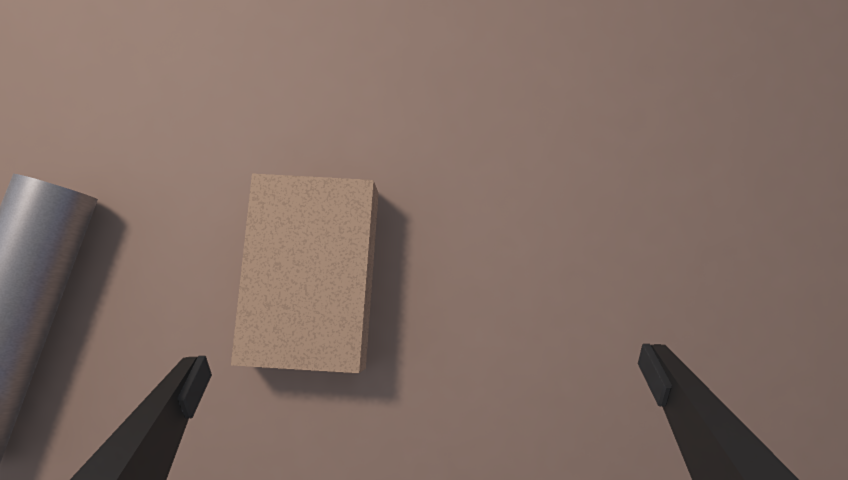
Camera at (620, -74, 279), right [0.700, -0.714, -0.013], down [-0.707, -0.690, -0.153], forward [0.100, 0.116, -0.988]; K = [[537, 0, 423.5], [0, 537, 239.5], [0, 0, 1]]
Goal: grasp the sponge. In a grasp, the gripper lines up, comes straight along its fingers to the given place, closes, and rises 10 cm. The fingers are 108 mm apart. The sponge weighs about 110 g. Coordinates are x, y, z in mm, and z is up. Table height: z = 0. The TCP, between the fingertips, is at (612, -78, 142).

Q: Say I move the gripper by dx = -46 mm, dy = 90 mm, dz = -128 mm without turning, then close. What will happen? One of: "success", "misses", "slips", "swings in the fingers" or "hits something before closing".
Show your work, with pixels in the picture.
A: Open fingertips: (125, 283) and (341, 276)
Their height above the table: 13 mm
Way in: a finger hits the sponge at (340, 303).
Answer: hits something before closing

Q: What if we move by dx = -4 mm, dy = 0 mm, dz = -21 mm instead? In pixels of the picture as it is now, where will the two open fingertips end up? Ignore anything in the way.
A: (229, 368) and (602, 358)

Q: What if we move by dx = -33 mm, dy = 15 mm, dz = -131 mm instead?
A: (248, 372) and (468, 366)
